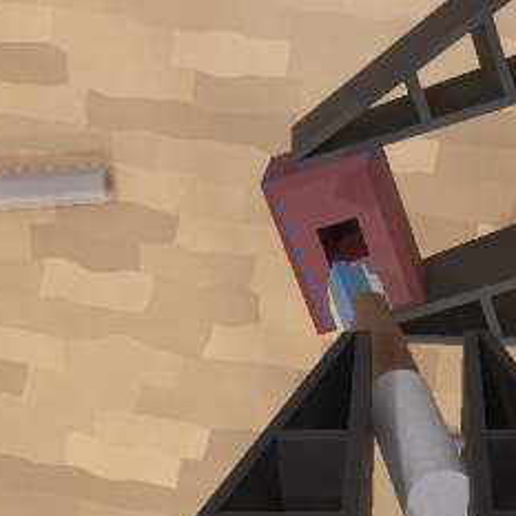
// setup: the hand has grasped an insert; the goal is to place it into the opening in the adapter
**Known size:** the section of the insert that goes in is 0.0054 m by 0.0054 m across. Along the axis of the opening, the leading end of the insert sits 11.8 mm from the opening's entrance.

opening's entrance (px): (343, 242)
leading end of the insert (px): (349, 281)
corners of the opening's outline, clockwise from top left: (315, 229), (356, 217), (370, 255), (330, 268)
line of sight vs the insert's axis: 28 degrees
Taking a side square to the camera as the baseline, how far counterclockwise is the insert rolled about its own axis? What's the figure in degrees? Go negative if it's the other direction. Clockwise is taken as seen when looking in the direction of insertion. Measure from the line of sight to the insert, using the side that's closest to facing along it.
-31
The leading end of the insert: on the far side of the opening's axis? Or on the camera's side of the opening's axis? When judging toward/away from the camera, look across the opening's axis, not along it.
far side
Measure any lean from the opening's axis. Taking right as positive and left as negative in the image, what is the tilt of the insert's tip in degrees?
-14°
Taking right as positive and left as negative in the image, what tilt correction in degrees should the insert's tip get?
14°
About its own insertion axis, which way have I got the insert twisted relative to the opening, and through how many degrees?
Clockwise, through 30 degrees.
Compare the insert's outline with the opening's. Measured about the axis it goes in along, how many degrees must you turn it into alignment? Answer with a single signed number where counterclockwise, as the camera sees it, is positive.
+30 degrees
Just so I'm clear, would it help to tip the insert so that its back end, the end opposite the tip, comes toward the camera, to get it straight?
Yes
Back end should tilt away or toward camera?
toward
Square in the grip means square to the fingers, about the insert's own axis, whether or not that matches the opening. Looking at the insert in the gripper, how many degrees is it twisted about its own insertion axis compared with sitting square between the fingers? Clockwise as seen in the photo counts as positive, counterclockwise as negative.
13°
